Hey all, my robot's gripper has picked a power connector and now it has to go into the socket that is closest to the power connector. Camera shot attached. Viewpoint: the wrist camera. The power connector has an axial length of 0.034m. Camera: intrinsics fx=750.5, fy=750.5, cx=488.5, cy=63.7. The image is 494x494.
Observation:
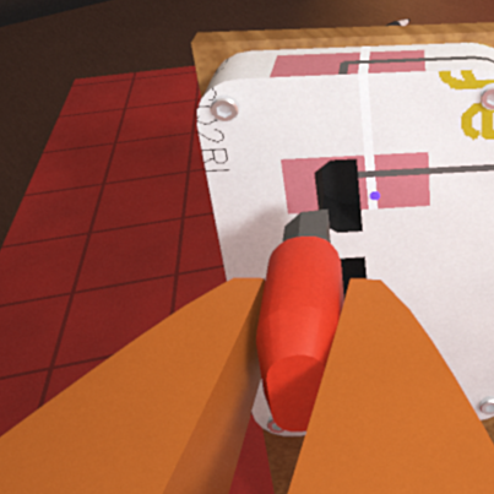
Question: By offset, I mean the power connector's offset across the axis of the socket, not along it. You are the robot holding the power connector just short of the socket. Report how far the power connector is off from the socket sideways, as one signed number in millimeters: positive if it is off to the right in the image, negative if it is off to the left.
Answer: -4 mm
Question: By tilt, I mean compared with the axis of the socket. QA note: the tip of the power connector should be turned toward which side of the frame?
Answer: Right
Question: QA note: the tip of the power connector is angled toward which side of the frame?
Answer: Left
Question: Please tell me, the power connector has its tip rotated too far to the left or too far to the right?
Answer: Too far to the left.
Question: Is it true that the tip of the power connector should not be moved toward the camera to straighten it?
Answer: No
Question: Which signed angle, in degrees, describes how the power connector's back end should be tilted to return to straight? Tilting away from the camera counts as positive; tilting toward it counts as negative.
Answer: +6.1°
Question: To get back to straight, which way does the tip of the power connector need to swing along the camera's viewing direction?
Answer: Toward the camera
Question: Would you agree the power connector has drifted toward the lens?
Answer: No
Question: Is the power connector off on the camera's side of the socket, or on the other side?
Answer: the other side
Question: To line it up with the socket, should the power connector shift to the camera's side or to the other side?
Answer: the camera's side
